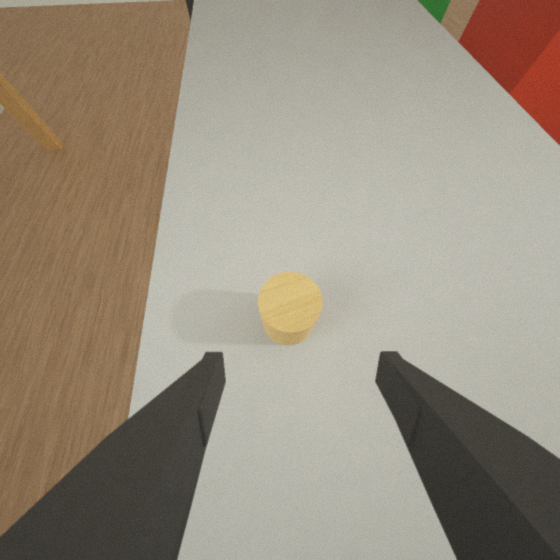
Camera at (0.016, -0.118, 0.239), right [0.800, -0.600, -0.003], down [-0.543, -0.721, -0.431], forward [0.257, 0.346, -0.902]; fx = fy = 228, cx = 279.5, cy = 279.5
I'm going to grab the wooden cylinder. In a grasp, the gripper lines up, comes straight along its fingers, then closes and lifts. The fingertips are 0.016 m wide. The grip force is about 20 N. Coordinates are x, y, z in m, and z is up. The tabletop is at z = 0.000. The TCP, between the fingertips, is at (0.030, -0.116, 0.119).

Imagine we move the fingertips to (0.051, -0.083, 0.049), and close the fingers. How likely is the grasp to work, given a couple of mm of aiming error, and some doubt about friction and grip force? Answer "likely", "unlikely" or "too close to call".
too close to call

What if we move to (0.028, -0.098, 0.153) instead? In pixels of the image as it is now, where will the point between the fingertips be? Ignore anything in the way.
(275, 321)

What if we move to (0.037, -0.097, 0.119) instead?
(289, 326)
